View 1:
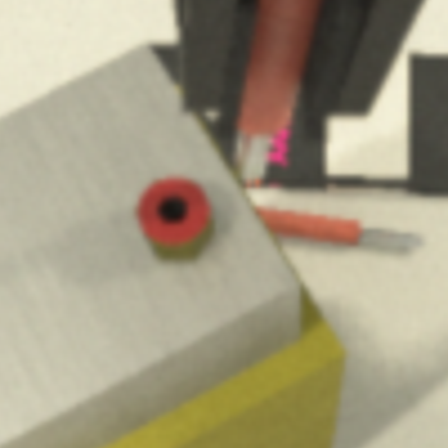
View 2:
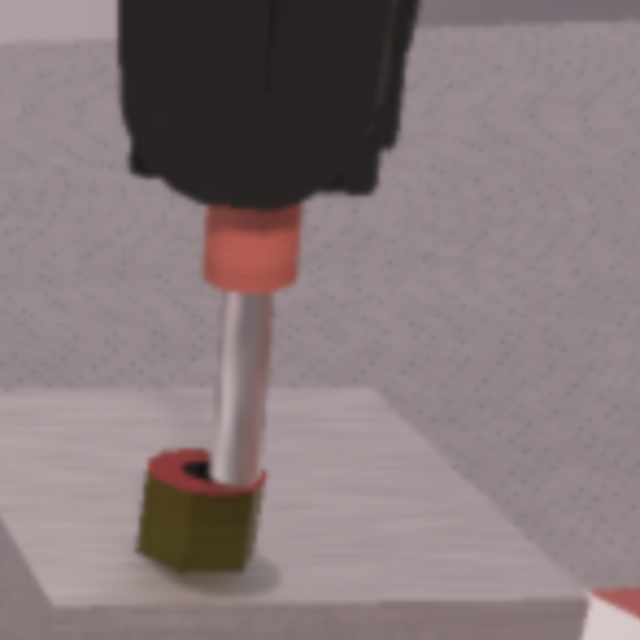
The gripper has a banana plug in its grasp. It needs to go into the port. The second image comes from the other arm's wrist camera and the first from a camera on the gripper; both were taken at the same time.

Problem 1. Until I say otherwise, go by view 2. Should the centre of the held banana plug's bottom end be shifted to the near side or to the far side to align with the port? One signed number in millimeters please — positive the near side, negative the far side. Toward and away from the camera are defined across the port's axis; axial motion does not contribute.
-10.9
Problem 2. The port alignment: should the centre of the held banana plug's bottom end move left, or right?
Left
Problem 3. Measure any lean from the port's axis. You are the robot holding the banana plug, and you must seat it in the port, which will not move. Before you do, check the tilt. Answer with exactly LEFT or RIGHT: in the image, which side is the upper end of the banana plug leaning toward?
LEFT
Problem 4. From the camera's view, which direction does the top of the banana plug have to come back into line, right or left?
Right
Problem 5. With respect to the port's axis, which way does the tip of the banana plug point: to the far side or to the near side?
Far side
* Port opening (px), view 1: (173, 210)
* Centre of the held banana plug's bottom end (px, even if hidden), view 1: (248, 169)
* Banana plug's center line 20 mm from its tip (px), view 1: (262, 102)
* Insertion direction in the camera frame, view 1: [0.10, 0.43, 0.90]
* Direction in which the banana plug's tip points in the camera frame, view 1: [-0.02, 0.38, 0.92]
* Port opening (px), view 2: (206, 471)
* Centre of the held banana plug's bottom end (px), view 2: (234, 479)
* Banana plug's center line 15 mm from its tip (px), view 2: (247, 310)
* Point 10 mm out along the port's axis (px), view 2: (222, 361)
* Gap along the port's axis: 3.9 mm
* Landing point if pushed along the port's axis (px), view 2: (228, 523)
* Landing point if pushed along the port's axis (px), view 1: (250, 182)
